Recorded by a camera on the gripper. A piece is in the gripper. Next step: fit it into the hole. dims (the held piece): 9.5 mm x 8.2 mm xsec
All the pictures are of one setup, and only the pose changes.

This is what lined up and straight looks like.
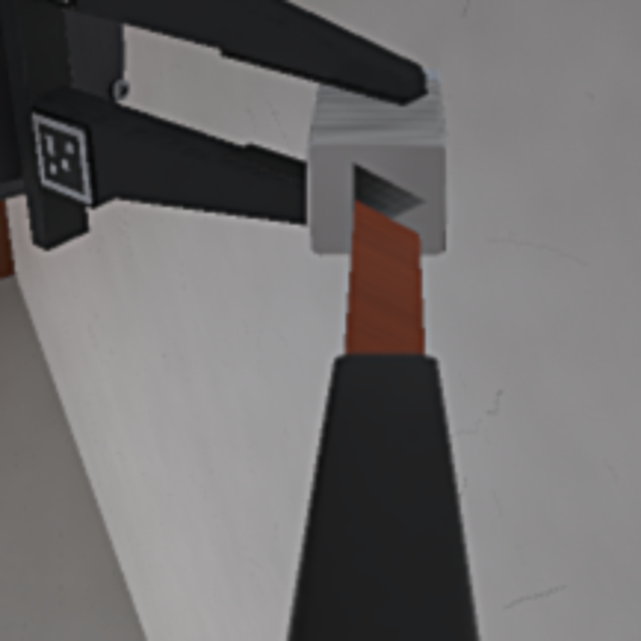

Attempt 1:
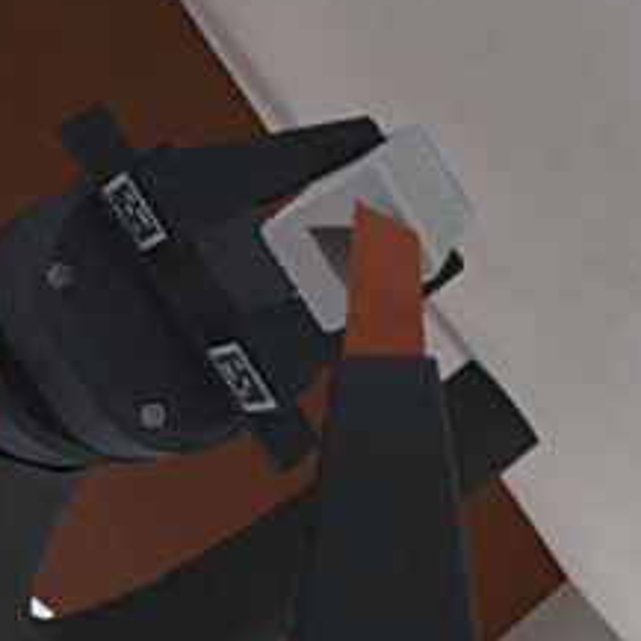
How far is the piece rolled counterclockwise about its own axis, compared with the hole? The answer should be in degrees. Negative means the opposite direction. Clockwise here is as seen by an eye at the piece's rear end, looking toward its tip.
-35
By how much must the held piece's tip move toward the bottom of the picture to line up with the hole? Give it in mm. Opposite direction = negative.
4
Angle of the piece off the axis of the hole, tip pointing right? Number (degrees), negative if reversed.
-14

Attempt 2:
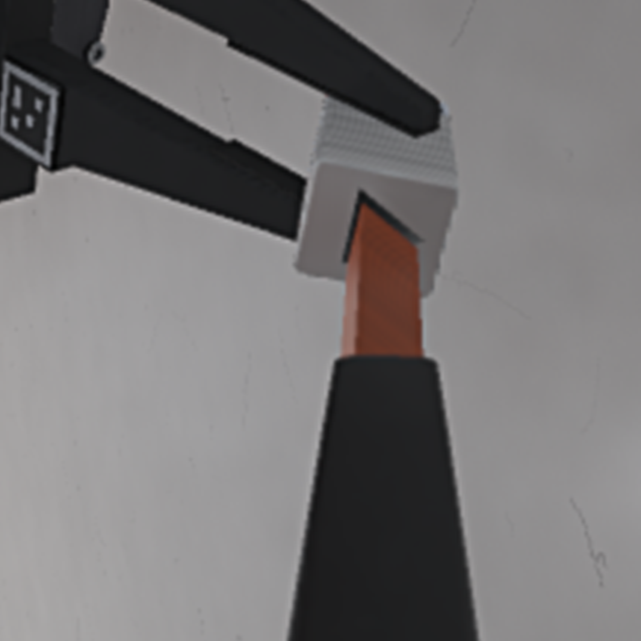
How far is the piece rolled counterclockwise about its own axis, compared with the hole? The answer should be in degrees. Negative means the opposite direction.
0
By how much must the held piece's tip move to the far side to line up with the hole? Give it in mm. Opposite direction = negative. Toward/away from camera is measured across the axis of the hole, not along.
0
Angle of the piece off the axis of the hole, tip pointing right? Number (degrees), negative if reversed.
0

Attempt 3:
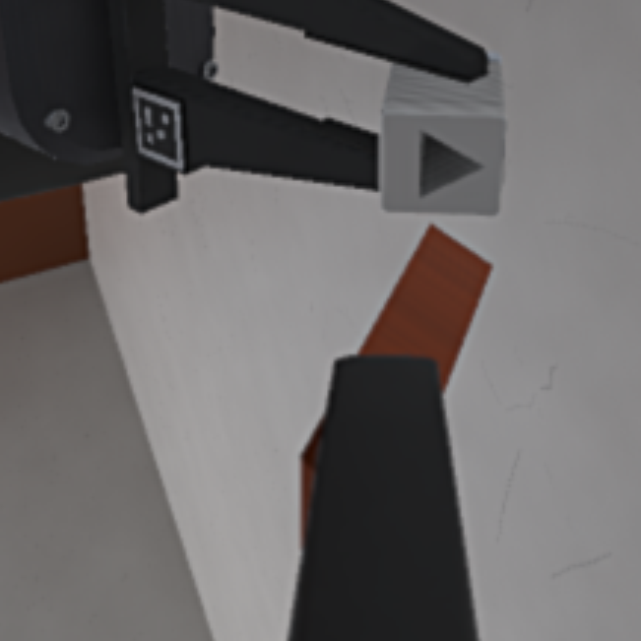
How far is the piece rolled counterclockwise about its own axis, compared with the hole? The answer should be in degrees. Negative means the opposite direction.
0
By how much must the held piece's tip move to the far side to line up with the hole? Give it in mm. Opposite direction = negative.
0
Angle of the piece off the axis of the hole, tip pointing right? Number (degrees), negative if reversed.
10

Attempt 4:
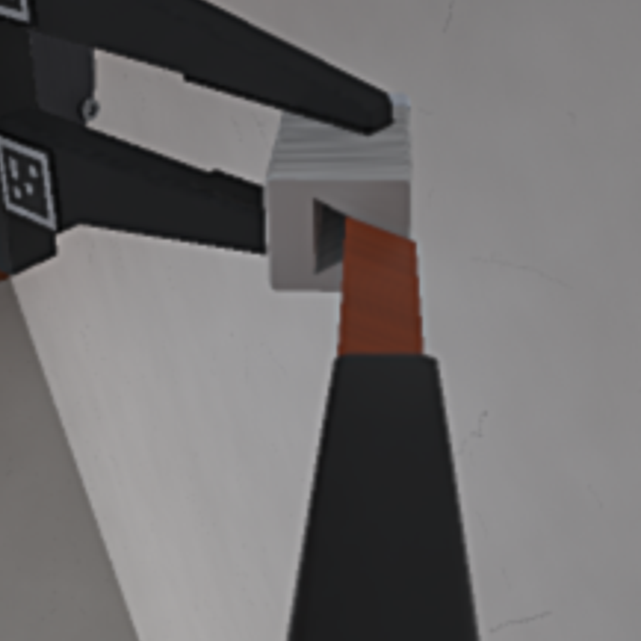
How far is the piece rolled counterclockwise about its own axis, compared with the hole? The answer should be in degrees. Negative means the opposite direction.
8
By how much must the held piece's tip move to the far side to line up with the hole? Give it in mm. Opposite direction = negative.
0
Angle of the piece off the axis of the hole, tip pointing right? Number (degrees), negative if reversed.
0

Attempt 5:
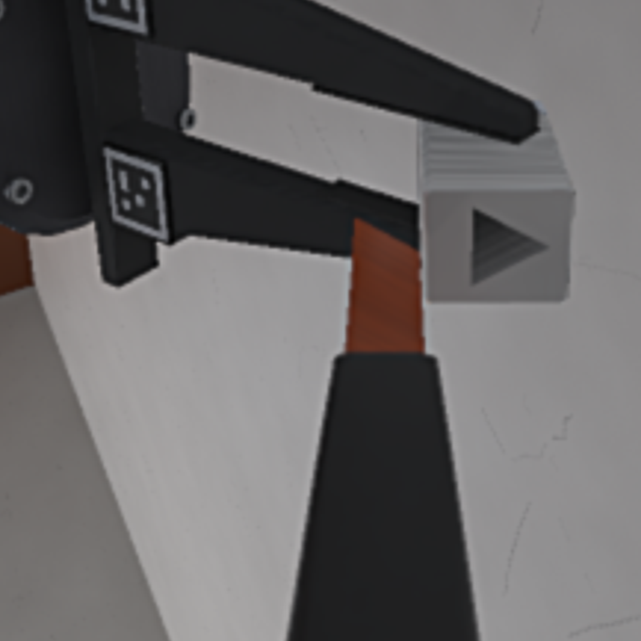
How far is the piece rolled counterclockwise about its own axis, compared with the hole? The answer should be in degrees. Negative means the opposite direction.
-1
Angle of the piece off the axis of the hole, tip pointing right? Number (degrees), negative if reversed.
0

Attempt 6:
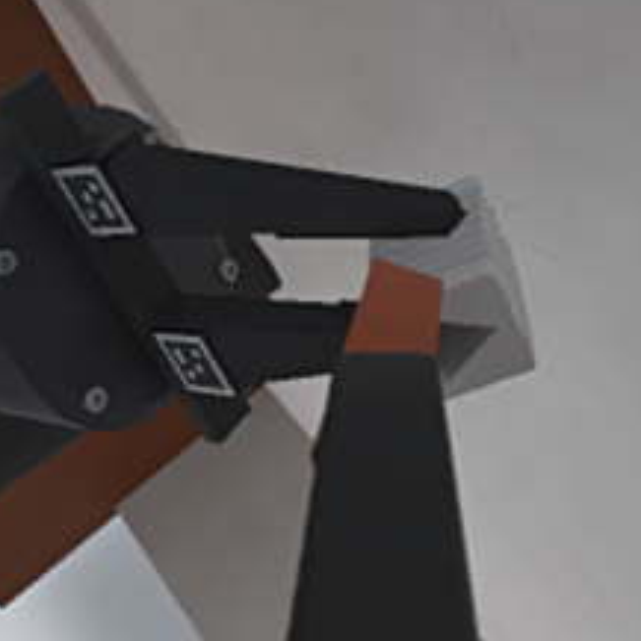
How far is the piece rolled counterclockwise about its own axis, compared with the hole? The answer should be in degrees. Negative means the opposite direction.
-11
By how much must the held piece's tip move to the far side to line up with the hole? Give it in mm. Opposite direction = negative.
11
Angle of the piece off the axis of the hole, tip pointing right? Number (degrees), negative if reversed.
4

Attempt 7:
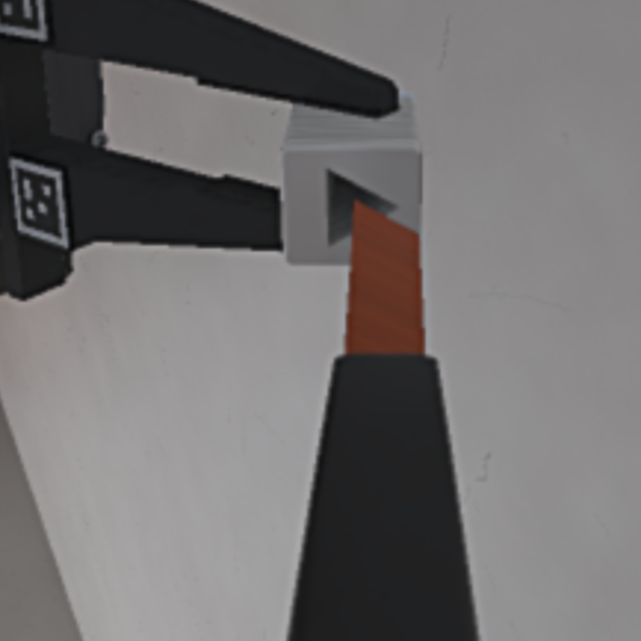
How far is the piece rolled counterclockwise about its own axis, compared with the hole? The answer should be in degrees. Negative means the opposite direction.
-1
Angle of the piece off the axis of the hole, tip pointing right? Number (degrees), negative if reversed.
1
